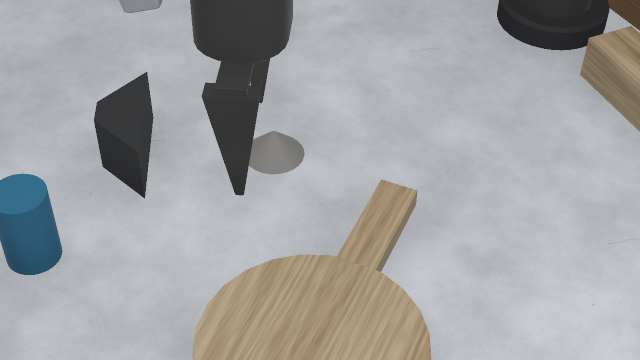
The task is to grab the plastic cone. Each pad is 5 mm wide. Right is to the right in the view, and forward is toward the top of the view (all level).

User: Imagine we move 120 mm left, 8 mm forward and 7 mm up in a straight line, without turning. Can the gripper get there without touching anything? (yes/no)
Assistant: no
